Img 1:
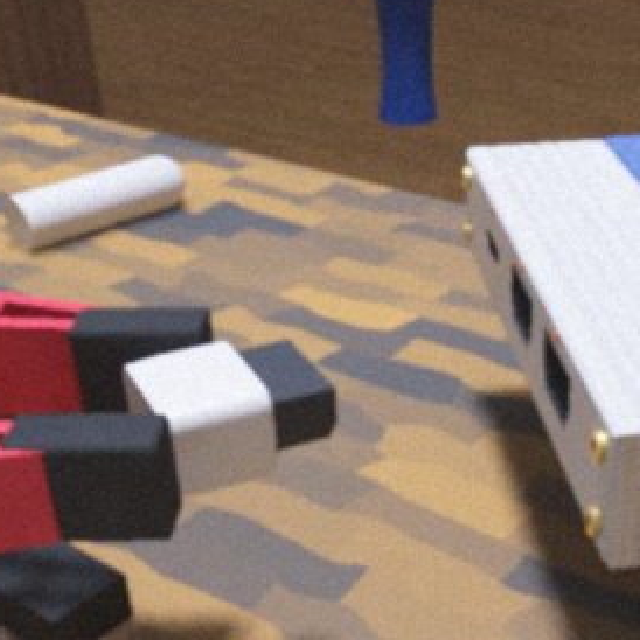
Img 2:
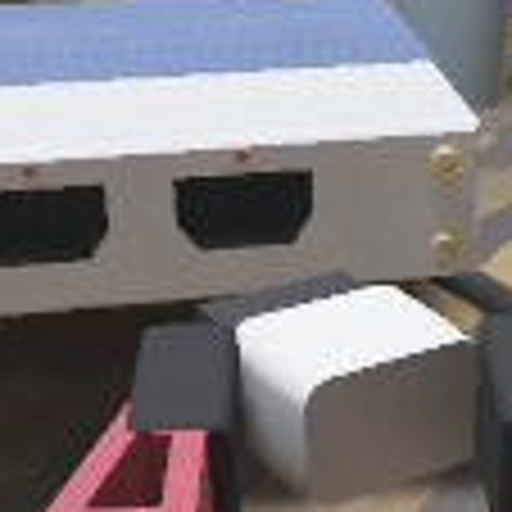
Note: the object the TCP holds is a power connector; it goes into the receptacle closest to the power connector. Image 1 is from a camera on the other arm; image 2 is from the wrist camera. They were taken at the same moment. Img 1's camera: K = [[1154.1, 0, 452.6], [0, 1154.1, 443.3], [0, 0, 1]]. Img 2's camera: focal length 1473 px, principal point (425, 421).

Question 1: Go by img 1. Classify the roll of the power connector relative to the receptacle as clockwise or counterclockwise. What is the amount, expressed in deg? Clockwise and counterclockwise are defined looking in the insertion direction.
0°
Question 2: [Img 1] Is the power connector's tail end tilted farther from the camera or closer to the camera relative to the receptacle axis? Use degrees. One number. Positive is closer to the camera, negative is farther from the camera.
18
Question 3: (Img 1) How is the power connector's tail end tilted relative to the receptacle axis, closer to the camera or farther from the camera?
Closer
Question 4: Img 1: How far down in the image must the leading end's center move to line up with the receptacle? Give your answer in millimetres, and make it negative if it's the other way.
1.7
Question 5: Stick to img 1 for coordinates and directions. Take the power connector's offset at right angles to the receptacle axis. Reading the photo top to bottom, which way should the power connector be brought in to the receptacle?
Toward the bottom
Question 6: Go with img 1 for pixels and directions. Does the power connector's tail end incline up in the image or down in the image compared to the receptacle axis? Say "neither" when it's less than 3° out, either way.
Down
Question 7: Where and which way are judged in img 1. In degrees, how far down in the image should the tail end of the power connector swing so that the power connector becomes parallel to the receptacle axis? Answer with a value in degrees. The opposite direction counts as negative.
-9
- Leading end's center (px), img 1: (313, 390)
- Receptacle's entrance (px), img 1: (555, 380)
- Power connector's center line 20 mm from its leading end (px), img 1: (202, 418)
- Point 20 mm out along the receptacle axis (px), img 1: (444, 389)
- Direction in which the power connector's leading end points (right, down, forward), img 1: [0.87, -0.25, 0.42]
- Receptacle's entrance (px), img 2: (244, 211)
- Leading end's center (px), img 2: (272, 328)
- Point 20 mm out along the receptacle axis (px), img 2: (261, 263)
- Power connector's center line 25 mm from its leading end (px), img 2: (375, 407)
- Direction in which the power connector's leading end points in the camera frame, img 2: [-0.54, -0.40, 0.74]
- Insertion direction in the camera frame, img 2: [-0.22, -0.49, 0.84]
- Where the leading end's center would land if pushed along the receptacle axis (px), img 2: (234, 204)
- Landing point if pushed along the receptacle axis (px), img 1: (554, 370)
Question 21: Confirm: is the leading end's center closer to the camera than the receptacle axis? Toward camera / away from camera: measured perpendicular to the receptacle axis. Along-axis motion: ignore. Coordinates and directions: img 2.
Yes
